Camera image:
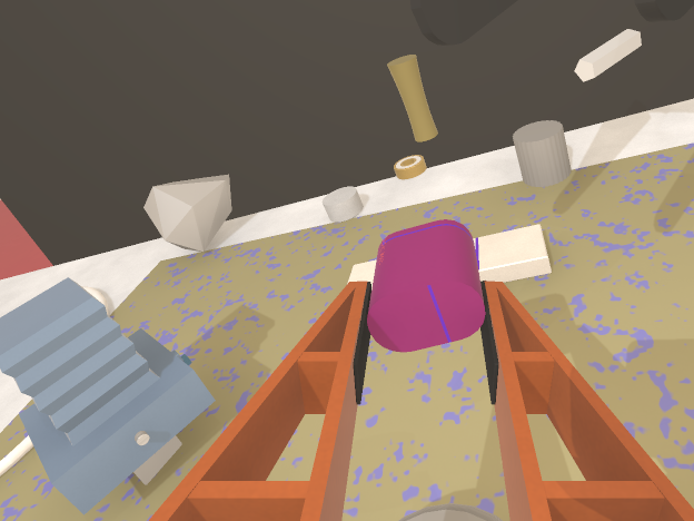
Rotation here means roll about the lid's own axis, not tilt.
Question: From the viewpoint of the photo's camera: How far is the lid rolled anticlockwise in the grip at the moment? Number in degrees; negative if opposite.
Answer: 17
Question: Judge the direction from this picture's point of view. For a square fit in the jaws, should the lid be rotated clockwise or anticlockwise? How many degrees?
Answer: 17° clockwise
